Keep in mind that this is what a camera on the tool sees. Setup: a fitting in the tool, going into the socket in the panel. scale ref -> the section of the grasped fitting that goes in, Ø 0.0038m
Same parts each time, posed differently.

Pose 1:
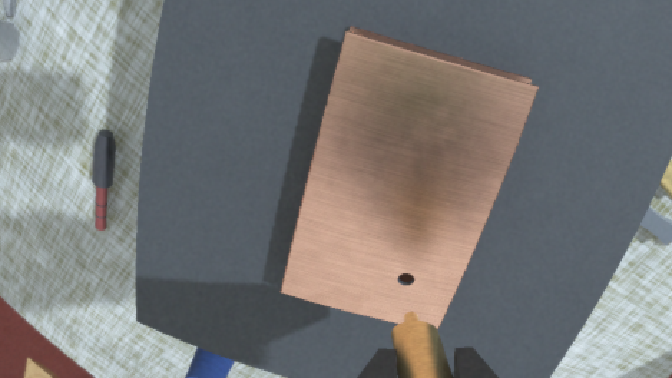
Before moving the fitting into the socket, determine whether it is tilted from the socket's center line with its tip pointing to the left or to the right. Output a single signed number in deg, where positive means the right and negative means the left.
-8
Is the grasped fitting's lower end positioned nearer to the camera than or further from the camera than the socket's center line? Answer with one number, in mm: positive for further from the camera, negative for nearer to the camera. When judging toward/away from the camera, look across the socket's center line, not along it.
+1.2
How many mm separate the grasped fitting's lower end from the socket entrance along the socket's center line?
14.7 mm

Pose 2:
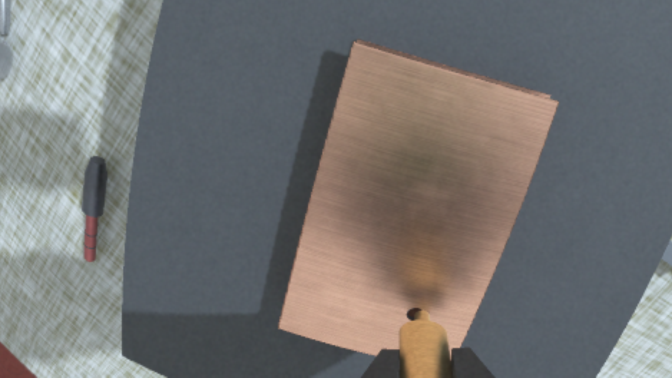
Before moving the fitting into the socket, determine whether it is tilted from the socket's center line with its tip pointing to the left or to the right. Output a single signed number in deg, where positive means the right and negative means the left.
-1
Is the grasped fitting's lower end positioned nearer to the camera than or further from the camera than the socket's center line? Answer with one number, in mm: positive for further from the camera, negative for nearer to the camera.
+0.2
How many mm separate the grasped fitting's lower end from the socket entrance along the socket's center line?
0.2 mm

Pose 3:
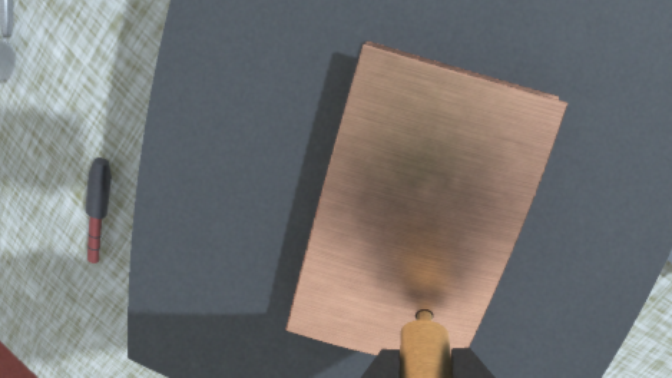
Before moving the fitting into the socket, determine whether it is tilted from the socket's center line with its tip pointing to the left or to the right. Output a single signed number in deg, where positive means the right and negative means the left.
0
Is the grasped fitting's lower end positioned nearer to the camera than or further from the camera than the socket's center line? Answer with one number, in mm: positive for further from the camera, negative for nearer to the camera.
0.0
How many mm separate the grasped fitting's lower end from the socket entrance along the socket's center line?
0.2 mm

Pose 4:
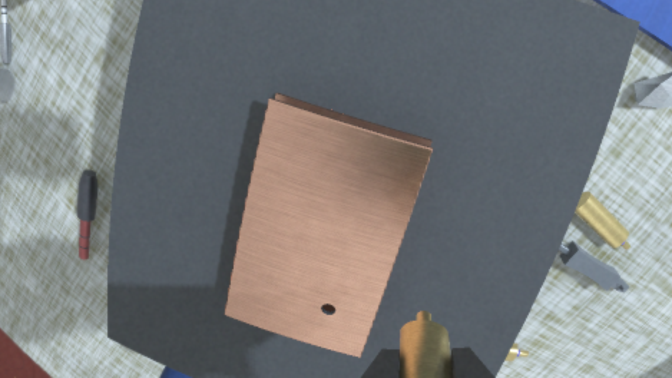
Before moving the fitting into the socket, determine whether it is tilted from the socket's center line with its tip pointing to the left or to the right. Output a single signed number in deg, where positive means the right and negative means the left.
0
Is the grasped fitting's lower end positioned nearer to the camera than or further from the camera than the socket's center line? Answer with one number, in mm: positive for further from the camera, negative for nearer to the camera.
-22.1
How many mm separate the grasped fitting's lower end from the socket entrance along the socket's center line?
25.9 mm

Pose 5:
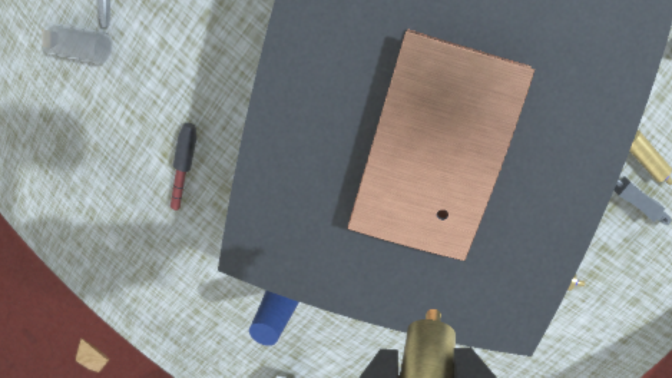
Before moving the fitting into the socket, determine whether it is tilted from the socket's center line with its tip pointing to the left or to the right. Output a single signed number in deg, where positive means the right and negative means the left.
+3
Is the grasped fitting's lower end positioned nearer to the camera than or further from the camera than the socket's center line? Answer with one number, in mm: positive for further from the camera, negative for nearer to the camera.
-4.1
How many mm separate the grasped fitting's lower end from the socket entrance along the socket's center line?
67.0 mm
